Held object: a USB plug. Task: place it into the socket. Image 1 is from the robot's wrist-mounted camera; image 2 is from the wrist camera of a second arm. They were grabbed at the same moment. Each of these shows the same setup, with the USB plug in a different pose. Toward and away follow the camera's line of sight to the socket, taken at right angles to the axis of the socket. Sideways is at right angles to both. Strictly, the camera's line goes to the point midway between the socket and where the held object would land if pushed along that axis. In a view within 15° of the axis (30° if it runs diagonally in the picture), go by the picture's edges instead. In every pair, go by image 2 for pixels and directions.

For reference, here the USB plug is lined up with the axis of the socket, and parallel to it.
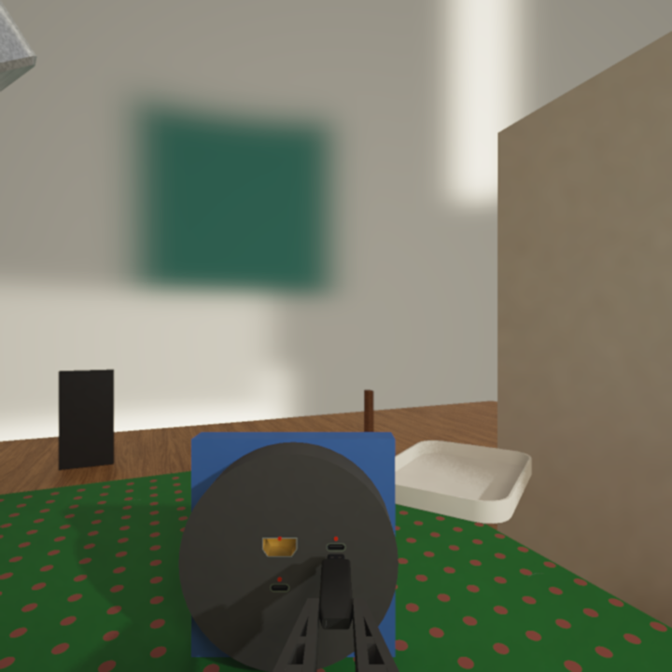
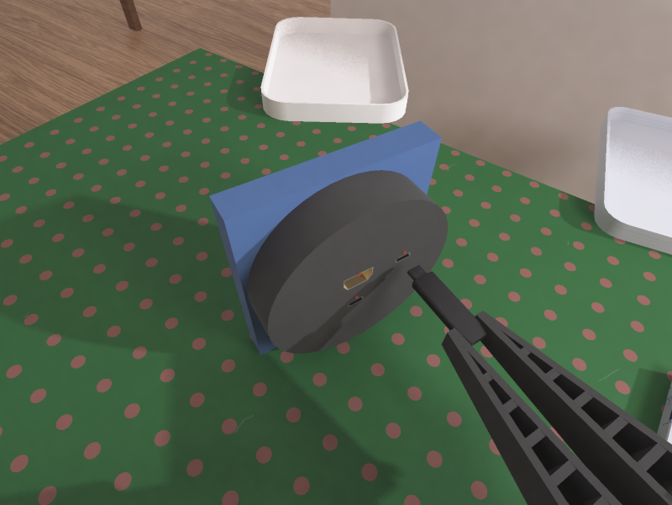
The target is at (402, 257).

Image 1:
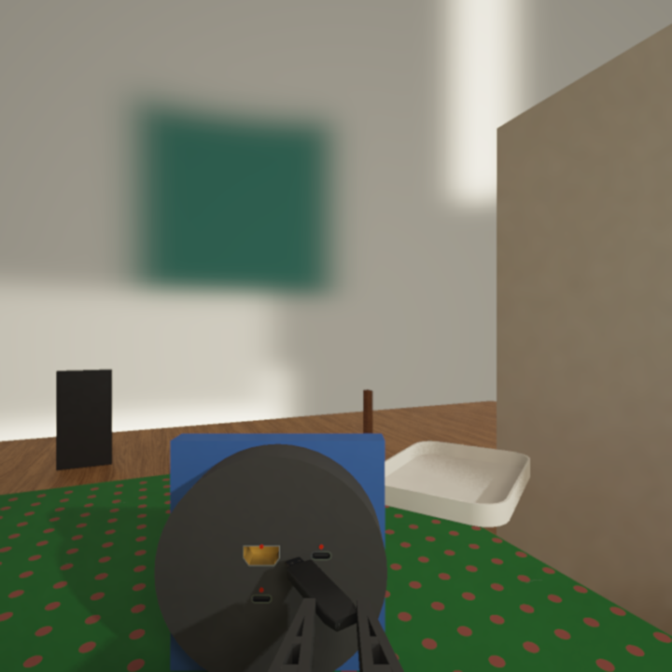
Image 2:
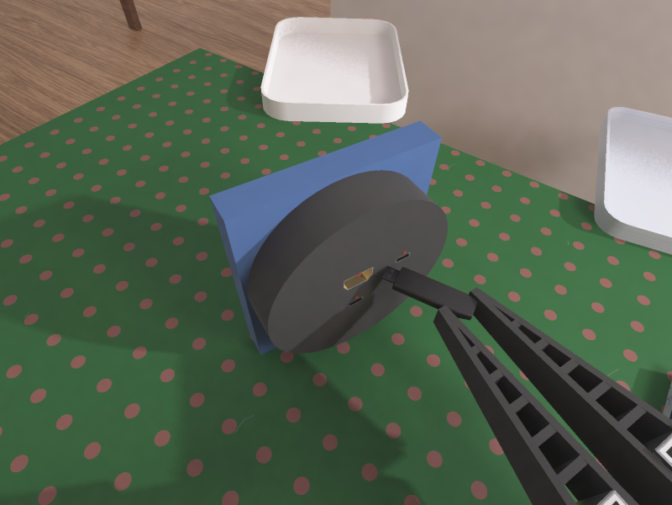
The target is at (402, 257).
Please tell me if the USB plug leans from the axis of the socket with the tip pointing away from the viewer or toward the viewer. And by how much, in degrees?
18° toward
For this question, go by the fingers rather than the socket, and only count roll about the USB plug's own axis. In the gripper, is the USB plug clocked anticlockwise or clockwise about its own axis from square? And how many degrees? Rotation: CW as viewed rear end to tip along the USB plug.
1° anticlockwise
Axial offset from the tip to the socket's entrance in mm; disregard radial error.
2.2 mm

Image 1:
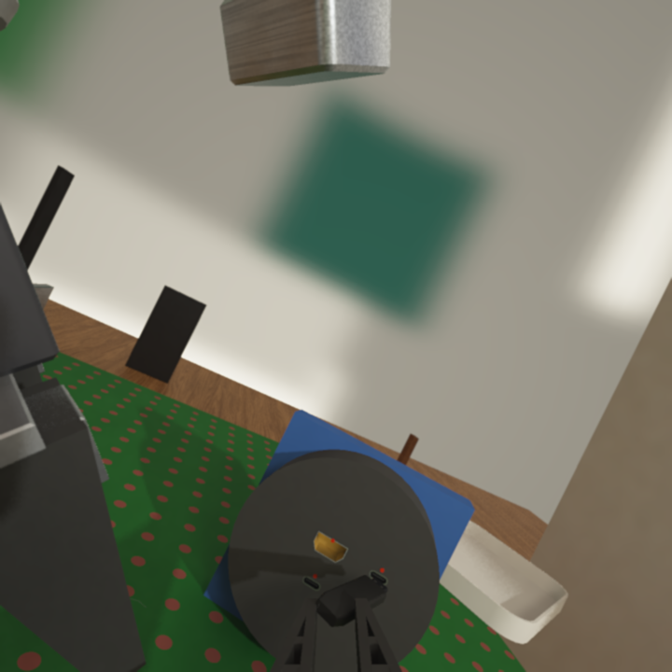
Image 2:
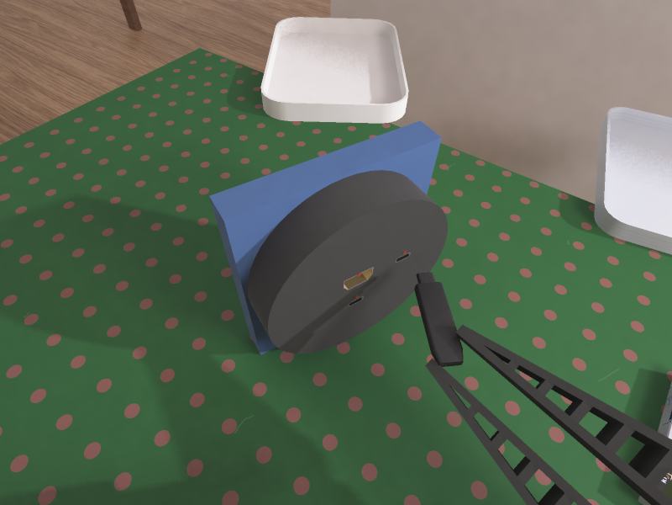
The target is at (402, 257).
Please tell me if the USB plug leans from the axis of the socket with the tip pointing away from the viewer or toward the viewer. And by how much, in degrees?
14° away
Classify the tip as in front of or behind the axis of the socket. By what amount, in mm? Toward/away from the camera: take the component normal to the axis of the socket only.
4.5 mm in front
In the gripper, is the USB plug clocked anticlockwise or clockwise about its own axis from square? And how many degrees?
31° clockwise
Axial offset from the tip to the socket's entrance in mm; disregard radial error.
16.5 mm
